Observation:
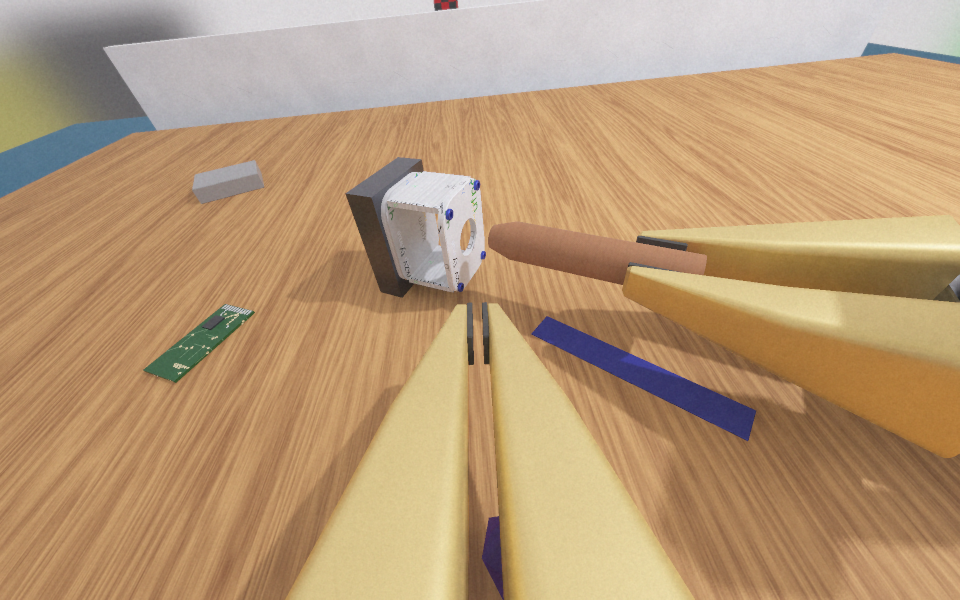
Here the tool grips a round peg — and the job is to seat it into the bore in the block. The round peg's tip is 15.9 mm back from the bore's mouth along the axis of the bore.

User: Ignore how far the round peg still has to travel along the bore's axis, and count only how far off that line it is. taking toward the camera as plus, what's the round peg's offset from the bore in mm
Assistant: +5 mm

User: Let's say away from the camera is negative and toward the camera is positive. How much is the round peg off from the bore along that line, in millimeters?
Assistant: +5 mm

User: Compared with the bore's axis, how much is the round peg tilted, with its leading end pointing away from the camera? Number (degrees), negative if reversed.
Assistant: +2.4

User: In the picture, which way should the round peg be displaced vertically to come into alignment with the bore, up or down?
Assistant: Down

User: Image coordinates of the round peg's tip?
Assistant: (493, 236)

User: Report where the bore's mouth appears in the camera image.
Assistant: (468, 237)

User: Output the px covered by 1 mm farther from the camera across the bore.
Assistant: 0.7

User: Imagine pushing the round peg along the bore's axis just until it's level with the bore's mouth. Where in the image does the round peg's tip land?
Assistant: (465, 231)
